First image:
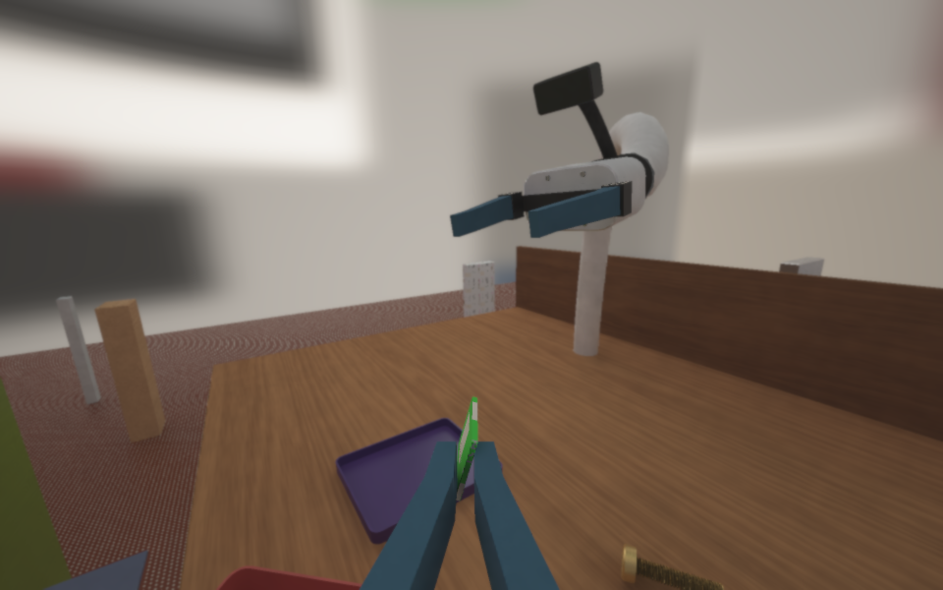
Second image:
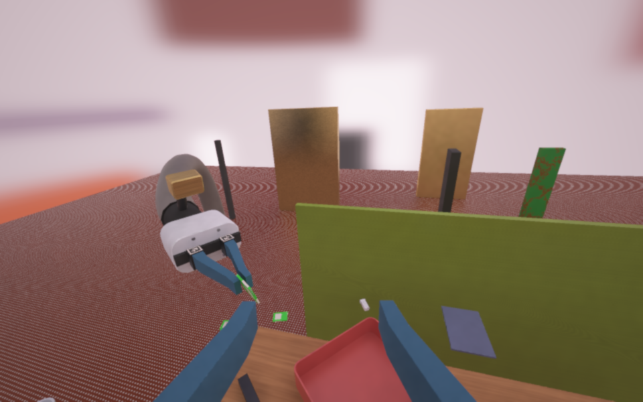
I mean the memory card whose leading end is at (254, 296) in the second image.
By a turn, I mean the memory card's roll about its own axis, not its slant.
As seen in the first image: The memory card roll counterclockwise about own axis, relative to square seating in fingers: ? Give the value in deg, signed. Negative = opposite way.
-16
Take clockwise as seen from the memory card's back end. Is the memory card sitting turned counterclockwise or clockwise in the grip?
Clockwise
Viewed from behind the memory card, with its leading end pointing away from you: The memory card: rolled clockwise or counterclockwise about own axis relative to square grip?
Clockwise
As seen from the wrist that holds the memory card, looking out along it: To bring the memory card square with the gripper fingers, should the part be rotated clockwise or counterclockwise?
Counterclockwise
